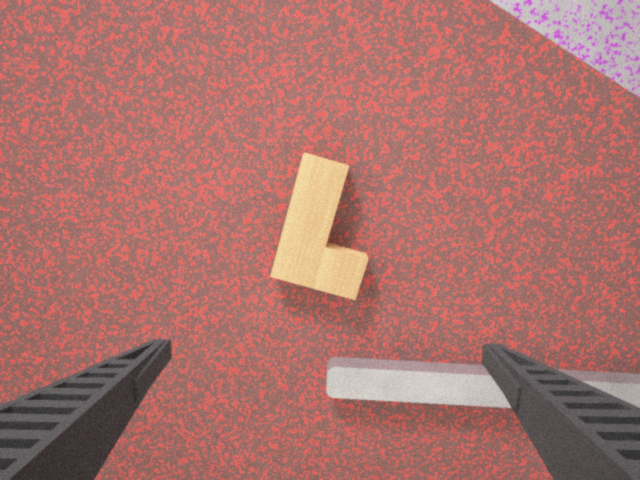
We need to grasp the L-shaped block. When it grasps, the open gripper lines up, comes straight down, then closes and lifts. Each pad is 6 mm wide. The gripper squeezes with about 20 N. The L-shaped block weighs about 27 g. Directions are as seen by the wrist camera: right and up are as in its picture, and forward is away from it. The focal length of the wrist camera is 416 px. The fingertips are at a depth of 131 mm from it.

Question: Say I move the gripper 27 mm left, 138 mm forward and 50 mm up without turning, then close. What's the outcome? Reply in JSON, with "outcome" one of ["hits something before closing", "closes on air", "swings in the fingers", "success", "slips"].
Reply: {"outcome": "success"}
